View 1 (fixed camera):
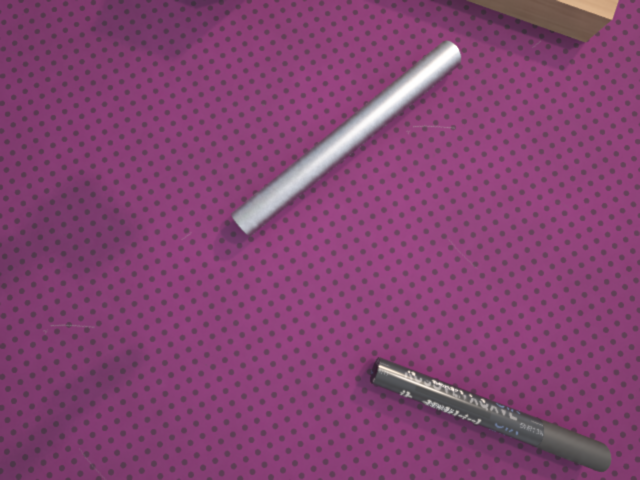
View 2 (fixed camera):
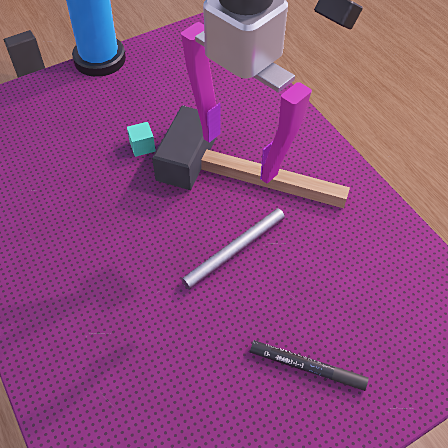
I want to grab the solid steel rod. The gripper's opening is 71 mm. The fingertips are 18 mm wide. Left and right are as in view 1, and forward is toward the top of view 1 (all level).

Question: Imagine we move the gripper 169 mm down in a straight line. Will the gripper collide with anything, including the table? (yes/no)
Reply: no
